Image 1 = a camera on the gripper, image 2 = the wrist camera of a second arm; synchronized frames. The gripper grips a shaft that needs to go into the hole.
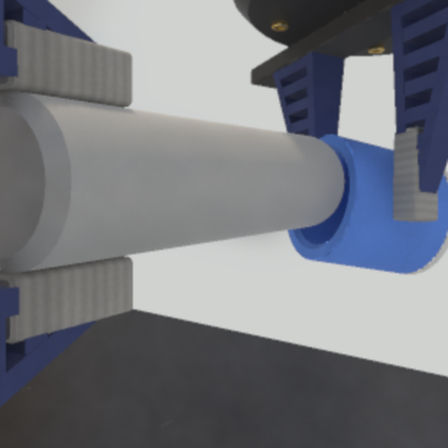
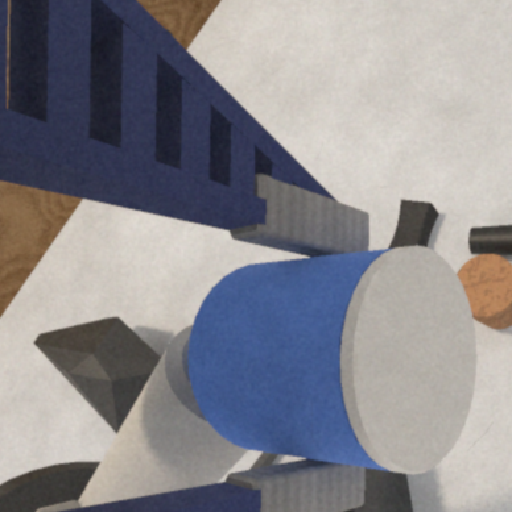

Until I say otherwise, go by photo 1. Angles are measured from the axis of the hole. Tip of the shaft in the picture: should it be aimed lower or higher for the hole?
lower

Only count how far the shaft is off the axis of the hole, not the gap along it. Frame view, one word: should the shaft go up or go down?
down

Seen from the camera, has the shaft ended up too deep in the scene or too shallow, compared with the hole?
Too shallow

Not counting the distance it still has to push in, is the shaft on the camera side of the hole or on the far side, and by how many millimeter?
On the camera side, 1.2 mm.

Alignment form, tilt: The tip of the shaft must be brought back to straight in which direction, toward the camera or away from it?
The tip must be brought back 34° toward the camera.

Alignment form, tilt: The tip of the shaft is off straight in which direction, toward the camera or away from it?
The tip is off straight by 34° away from the camera.

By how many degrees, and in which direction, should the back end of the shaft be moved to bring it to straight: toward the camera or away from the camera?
34°, away from the camera
